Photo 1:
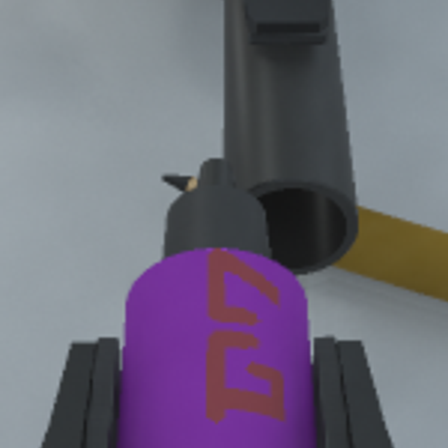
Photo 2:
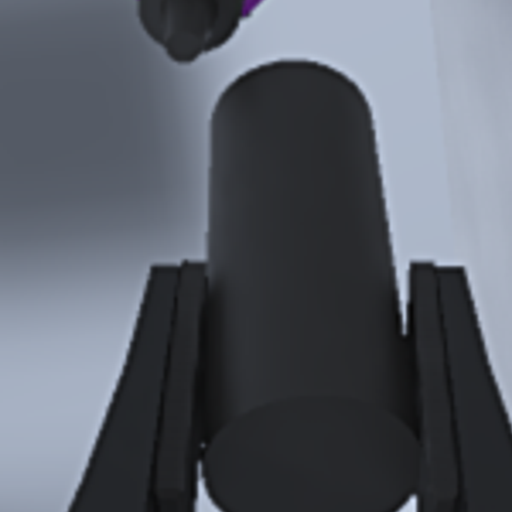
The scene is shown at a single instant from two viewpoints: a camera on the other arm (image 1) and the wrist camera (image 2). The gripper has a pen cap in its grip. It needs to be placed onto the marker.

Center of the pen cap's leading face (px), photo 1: (290, 230)
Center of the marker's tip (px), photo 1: (216, 169)
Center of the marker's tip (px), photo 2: (183, 47)
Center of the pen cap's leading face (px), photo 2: (291, 127)
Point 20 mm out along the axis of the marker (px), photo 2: (165, 158)
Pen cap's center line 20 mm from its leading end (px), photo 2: (299, 247)
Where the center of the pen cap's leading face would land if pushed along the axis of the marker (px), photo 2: (291, 124)
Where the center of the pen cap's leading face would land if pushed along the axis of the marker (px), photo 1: (291, 233)

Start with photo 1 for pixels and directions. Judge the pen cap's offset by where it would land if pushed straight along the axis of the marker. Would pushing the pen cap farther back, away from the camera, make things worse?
Yes

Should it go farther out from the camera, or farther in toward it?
Farther in toward the camera, 11.2 mm.

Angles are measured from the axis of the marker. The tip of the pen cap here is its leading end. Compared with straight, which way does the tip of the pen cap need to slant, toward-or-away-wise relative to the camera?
Away from the camera

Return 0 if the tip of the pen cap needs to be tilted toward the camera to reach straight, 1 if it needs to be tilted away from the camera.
1

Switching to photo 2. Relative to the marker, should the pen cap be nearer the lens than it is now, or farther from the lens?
Nearer

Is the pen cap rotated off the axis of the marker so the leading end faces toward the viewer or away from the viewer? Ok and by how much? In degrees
0°
